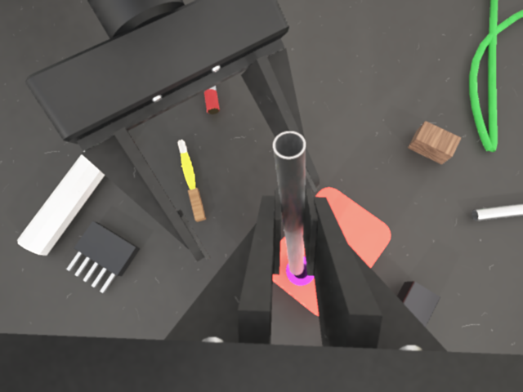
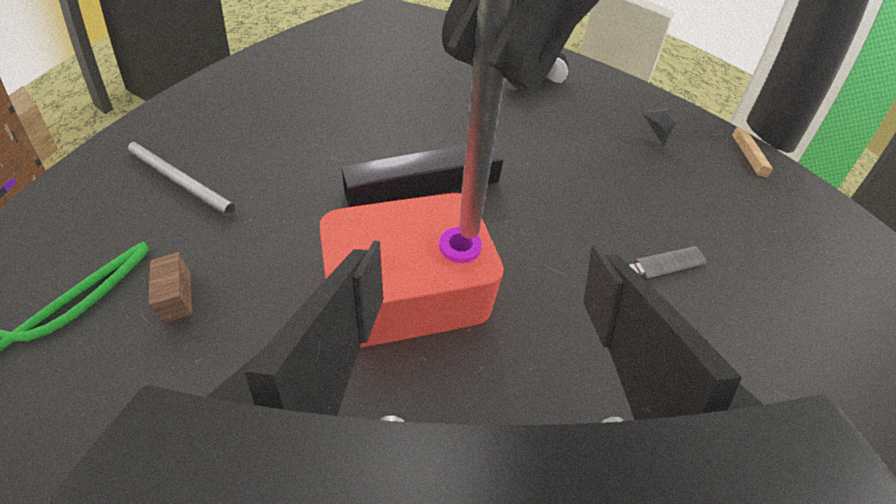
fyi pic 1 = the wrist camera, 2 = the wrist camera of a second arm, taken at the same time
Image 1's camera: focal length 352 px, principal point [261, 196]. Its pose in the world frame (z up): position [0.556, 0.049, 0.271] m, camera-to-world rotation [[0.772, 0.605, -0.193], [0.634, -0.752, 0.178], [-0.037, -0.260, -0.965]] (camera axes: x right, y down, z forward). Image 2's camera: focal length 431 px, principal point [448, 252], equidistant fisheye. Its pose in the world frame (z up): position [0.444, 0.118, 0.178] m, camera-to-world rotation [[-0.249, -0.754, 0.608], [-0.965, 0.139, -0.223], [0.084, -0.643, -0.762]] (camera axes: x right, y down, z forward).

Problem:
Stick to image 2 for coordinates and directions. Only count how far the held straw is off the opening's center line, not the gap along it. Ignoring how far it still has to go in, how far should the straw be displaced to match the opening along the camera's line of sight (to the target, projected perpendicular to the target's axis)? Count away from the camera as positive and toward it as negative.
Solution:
+2.5 mm
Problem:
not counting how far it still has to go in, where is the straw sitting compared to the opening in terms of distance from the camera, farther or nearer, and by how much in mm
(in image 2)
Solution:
nearer, 2.5 mm
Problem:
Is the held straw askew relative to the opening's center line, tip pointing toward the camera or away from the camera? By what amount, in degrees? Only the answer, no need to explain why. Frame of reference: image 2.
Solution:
Away, 11 degrees
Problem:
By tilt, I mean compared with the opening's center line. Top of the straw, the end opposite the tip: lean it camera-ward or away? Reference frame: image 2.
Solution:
Away
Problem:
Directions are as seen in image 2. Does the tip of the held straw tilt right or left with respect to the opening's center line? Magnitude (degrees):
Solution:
Right, 1 degree
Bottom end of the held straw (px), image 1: [296, 267]
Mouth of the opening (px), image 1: [300, 270]
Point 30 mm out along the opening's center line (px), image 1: [304, 267]
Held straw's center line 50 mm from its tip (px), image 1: [294, 242]
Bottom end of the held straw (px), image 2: [469, 229]
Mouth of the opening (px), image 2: [460, 242]
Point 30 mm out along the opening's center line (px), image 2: [468, 191]
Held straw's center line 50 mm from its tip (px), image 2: [479, 146]
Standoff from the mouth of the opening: 11.7 mm
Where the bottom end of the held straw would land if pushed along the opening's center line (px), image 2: [465, 247]
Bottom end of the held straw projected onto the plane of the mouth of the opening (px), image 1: [295, 269]
